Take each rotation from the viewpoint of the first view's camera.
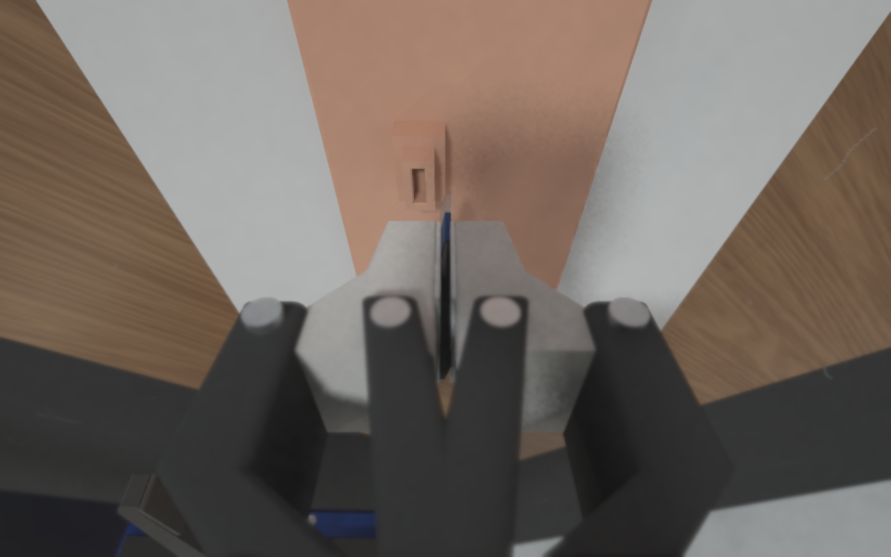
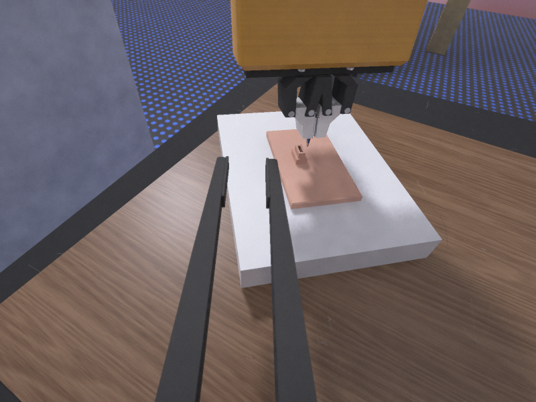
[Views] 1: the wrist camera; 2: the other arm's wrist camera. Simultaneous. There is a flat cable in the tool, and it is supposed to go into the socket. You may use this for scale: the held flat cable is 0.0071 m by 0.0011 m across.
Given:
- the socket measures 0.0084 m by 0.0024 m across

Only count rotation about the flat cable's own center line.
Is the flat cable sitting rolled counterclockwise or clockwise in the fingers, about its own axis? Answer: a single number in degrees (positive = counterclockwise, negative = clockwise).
-9
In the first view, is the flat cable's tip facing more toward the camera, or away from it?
Away
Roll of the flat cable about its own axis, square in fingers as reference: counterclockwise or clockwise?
Clockwise
